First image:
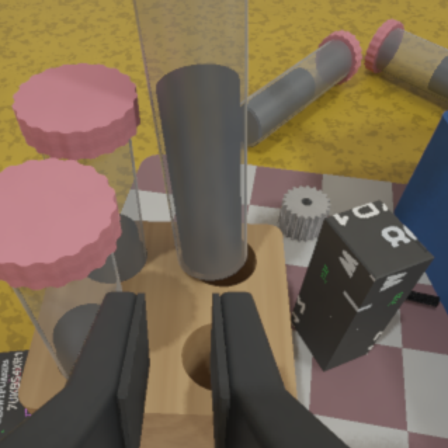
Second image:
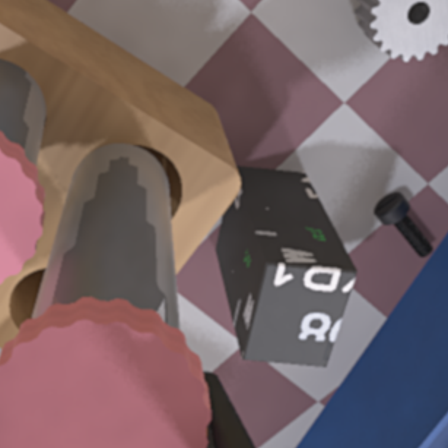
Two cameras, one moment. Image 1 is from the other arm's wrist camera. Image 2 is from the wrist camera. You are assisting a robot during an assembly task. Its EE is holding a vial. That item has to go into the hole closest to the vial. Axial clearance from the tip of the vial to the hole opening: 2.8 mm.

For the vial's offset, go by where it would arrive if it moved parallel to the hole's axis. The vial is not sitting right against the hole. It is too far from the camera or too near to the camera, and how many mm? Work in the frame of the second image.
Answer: Too near to the camera, by 2 mm.
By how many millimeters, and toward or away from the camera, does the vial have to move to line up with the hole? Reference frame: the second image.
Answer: 2 mm away from the camera.
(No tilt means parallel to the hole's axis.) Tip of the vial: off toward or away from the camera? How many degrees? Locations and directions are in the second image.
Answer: Away, 7°
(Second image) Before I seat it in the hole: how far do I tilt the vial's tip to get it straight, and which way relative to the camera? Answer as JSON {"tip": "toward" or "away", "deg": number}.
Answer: {"tip": "toward", "deg": 7}
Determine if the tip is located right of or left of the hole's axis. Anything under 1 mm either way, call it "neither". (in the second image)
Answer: Left
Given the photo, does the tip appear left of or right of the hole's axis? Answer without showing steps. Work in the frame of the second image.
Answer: Left
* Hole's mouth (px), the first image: (222, 259)
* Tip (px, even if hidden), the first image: (212, 256)
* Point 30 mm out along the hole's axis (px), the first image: (226, 202)
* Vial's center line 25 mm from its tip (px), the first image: (207, 205)
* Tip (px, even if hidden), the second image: (119, 192)
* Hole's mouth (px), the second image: (132, 192)
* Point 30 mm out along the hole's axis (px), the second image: (136, 240)
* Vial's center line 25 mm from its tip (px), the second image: (116, 220)
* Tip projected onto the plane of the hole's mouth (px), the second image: (118, 188)
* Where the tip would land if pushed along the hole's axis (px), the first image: (211, 260)
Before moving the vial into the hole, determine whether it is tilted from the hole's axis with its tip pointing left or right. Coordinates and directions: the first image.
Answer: Right
